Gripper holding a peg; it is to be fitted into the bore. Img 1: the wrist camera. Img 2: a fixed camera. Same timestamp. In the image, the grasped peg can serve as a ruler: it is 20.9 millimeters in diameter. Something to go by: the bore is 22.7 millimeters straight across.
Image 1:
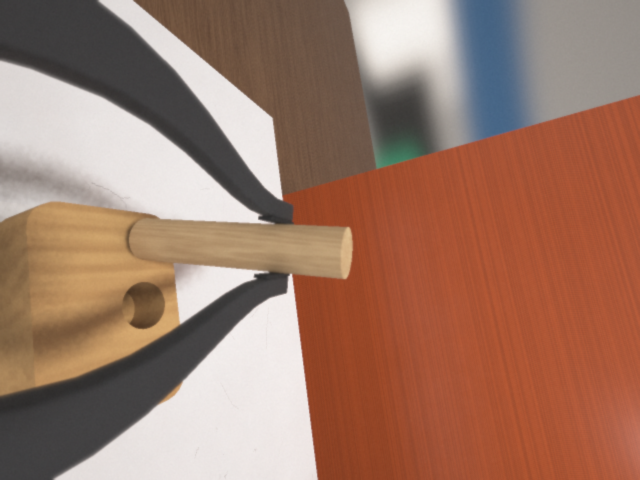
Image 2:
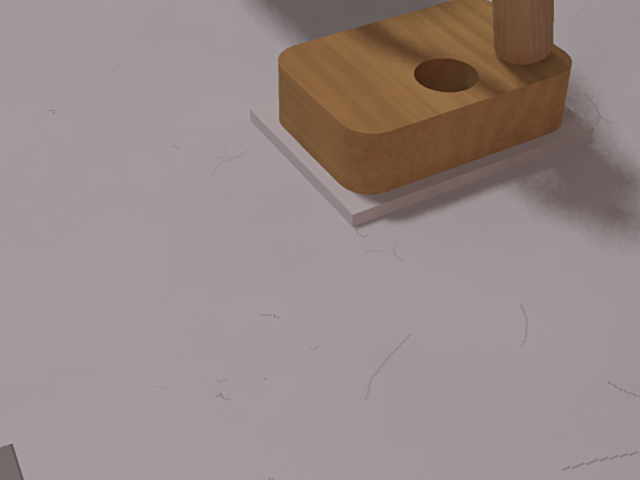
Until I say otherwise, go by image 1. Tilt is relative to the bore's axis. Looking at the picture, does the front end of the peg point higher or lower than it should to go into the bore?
higher
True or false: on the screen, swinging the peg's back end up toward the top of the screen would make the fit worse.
False
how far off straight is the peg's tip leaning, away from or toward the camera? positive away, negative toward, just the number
-3.9°
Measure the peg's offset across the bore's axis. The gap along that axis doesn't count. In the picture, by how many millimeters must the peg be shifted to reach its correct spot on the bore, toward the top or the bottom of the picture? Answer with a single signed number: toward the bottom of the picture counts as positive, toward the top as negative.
+31.3 mm
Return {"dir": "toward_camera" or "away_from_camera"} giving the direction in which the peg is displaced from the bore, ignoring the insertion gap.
{"dir": "away_from_camera"}
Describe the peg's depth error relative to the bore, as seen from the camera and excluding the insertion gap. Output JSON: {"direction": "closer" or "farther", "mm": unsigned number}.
{"direction": "farther", "mm": 6.4}
